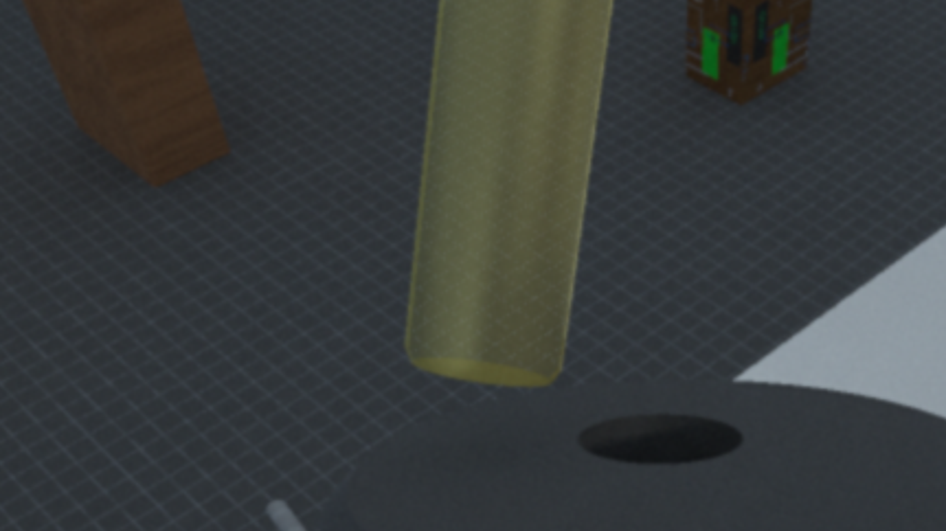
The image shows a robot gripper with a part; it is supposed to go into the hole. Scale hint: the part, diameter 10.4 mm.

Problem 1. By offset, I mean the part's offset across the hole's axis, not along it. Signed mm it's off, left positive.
12.0 mm
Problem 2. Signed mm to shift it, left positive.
-12.0 mm
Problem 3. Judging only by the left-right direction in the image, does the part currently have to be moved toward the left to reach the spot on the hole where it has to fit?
No
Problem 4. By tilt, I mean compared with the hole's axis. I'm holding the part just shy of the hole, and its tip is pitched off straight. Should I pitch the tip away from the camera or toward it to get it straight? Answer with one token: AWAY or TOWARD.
AWAY
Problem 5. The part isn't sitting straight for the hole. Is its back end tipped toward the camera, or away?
Away
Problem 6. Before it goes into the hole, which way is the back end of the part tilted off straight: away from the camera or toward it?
The back end is tilted 6° away from the camera.
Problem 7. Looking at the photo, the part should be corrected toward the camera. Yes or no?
No
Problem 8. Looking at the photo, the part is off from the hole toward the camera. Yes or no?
Yes
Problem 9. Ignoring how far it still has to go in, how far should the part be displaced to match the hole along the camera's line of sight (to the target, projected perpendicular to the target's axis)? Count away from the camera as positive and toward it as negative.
+2.0 mm
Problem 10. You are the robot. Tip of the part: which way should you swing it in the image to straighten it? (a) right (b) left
a
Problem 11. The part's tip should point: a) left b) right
b
